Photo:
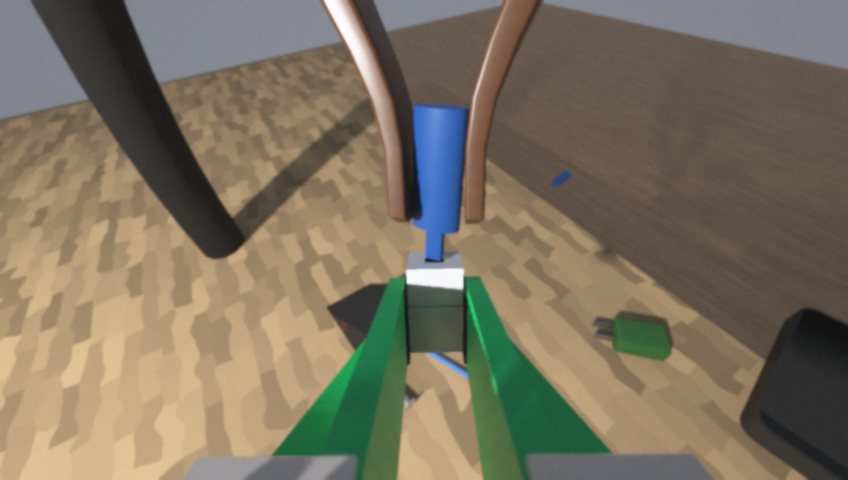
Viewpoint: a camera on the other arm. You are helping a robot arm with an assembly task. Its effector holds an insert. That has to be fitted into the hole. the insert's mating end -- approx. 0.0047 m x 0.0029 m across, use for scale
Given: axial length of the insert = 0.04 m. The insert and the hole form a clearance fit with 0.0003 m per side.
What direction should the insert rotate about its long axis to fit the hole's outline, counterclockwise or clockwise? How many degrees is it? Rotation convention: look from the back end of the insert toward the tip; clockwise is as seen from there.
Unclear from this view: probably between 0.0° and 29.0° counterclockwise. I'd look again from closer, or from another side.

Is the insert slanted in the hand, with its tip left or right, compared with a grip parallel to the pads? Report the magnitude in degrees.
4.8° left

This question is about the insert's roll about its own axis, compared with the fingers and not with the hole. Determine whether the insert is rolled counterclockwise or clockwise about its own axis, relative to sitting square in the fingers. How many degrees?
Hard to tell from this view: somewhere between 33.0° clockwise and 4.0° clockwise. I'd look again from closer, or from another side.

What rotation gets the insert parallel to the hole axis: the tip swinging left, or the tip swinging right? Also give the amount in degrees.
3.0° right

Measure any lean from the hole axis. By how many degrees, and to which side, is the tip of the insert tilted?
3.0° to the left

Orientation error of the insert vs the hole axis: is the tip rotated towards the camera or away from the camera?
away

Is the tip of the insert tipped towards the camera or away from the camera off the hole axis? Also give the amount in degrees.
11.3° away
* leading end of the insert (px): (434, 256)
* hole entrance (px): (434, 259)
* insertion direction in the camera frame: [0.03, 0.95, 0.31]
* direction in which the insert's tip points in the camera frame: [-0.02, 0.87, 0.49]

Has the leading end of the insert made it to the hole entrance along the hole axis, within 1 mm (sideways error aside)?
yes
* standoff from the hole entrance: 1 mm
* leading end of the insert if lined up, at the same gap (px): (434, 256)
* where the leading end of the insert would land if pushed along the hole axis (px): (434, 260)
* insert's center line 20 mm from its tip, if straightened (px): (433, 186)
